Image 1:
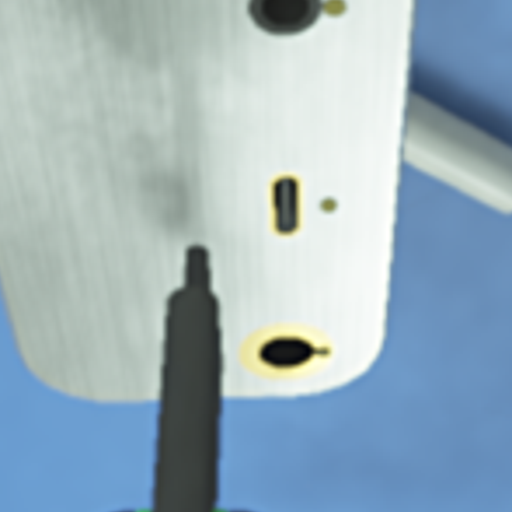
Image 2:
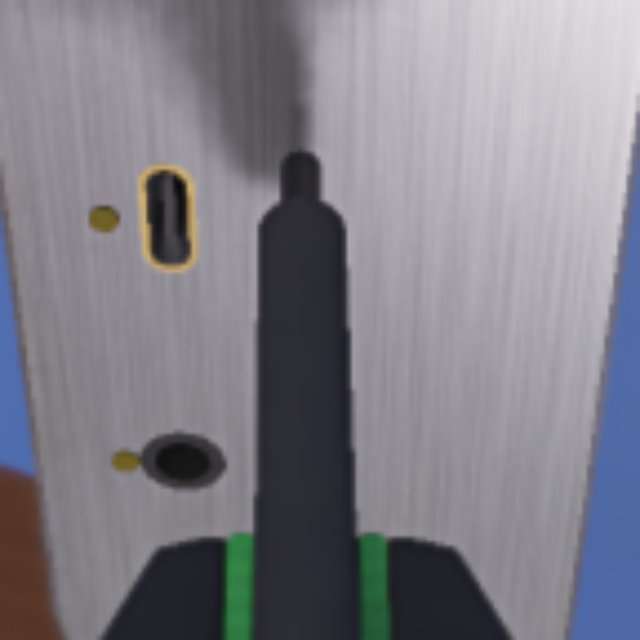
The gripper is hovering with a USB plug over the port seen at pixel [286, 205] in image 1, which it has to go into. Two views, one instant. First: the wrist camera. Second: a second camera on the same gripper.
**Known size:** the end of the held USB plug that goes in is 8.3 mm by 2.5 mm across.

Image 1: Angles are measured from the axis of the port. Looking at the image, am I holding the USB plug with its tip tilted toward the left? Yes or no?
No
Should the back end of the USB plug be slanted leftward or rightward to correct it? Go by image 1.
It should be slanted rightward.
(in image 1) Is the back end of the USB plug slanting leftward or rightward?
It slants leftward.
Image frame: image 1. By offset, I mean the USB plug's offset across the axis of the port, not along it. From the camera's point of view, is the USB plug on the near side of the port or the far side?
The far side.
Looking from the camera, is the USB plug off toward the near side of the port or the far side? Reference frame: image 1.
Far side
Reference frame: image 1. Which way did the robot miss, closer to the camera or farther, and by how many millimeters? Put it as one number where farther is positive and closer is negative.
+5.2 mm
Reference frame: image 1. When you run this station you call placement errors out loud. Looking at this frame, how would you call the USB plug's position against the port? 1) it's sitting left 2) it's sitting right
1
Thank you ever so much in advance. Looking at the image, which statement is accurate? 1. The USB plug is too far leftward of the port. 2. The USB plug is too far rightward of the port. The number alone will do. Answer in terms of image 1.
1
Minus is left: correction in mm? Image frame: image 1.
8.8 mm
